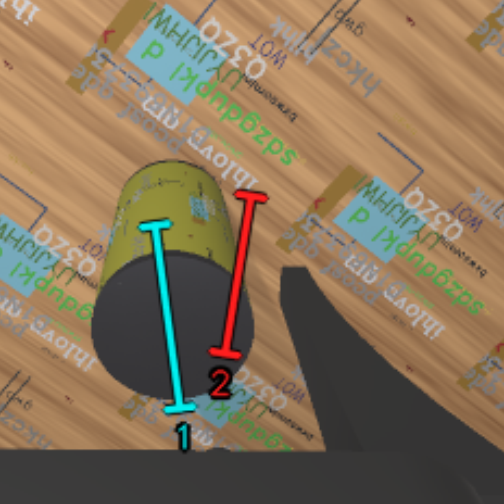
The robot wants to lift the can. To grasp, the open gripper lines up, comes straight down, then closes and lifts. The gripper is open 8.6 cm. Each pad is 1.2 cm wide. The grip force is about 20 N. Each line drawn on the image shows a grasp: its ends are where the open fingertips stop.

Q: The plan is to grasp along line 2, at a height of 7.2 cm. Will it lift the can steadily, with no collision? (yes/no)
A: no
